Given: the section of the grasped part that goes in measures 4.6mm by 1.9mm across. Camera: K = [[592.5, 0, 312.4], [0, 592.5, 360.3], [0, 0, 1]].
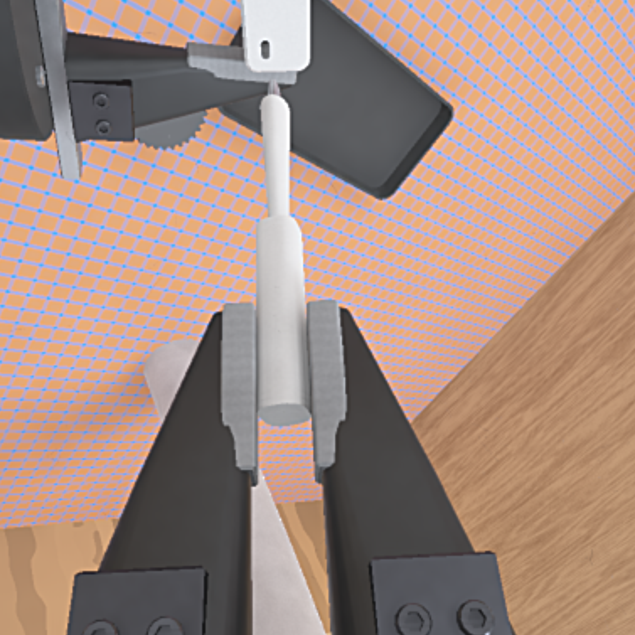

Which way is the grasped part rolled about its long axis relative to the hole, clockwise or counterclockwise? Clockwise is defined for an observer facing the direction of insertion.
counterclockwise

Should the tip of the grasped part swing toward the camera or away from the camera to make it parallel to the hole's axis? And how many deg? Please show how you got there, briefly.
Tip at (274, 86)
50 mm back along its center line: (279, 237)
If it were straight, that would be at (285, 209)
The difference has a component of 28.6 px away from the camera
At about 3.84 px/mm, that's 28.6 / 3.84 = 7.4 mm
Its tail end leans asin(7.4 / 50) = 9° that way, so its tip points toward the camera
Answer: away, 9 degrees

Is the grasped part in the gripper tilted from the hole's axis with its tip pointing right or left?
right

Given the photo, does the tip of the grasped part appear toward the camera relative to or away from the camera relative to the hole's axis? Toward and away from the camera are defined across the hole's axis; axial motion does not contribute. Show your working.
Tip at (274, 86), hole at (265, 49)
Gap along the axis ≈ 22.2 mm
Pushed straight in, it lands at (270, 46)
Its miss has a component of 3.5 px toward the camera
Scale that way ≈ 3.72 px/mm
Offset = 3.5 / 3.72 = 0.9 mm
Answer: toward

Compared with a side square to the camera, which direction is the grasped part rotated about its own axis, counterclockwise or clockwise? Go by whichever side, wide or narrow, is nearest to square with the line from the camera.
counterclockwise

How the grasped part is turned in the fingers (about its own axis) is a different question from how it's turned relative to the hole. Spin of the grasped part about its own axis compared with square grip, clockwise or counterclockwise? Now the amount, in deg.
counterclockwise, 18 degrees

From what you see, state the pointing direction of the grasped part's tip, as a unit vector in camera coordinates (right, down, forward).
[-0.05, -0.87, 0.49]

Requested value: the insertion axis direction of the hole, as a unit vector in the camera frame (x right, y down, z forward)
[-0.09, -0.79, 0.61]

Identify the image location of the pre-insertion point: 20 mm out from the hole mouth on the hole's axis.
(268, 85)
